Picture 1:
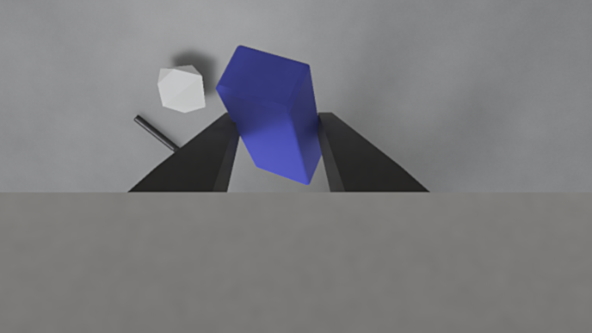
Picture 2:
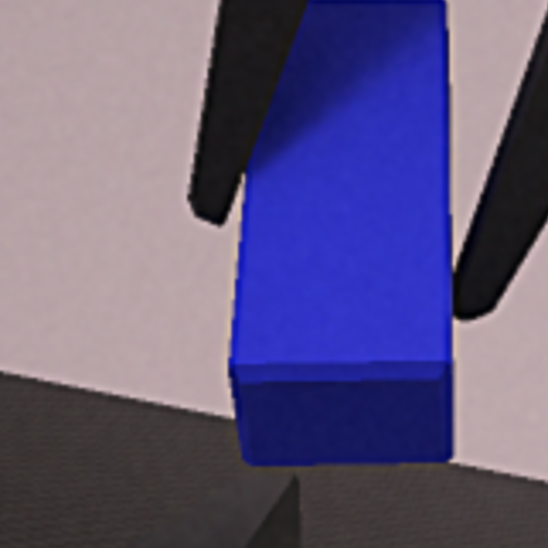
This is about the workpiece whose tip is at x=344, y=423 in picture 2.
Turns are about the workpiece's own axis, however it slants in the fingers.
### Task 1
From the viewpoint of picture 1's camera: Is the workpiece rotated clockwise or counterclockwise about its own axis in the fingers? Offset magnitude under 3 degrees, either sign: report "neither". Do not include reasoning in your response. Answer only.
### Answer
Clockwise
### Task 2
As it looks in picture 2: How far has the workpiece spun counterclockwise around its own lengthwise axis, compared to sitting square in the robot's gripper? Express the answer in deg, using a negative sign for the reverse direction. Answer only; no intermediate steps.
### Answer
23
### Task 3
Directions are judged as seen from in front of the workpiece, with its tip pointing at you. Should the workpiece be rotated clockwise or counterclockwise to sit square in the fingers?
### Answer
Clockwise
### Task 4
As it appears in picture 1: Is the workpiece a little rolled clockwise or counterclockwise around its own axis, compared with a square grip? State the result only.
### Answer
Clockwise
